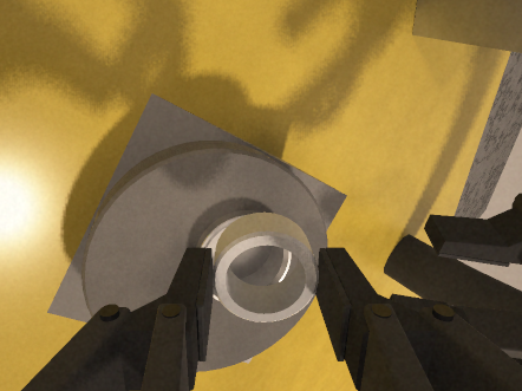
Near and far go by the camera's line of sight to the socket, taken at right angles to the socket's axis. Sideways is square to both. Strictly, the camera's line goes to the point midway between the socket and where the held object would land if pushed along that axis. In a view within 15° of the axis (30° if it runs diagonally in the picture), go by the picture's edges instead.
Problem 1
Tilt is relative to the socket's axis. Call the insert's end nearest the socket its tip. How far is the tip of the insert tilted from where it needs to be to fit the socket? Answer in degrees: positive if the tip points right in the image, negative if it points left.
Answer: +14°
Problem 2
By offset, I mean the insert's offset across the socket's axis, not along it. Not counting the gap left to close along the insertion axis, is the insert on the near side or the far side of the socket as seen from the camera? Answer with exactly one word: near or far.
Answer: near
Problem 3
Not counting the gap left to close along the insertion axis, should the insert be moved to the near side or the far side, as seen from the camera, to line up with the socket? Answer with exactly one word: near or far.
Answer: far
